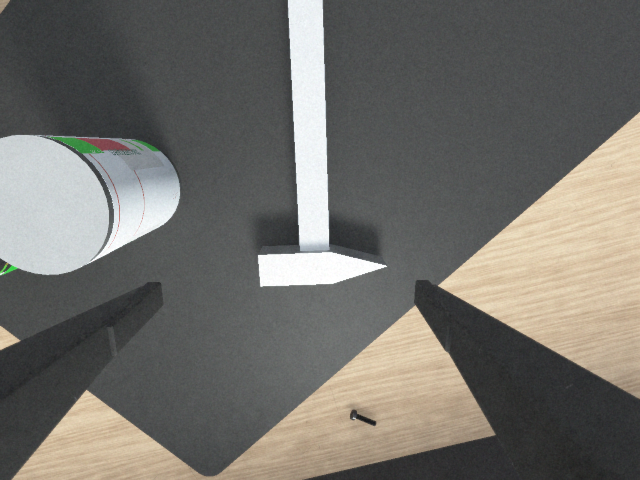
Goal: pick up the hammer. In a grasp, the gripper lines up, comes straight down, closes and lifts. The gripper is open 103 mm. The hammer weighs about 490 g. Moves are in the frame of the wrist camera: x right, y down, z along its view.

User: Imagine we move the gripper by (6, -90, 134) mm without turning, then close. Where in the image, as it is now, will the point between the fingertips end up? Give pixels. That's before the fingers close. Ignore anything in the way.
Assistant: (311, 151)

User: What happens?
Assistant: It swings in the fingers, since they grip too far from its center of mass.

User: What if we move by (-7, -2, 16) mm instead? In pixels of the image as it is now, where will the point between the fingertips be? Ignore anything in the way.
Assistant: (275, 283)

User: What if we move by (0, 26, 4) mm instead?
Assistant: (290, 351)

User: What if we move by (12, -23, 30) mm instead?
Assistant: (319, 238)

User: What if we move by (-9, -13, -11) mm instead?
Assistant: (264, 262)
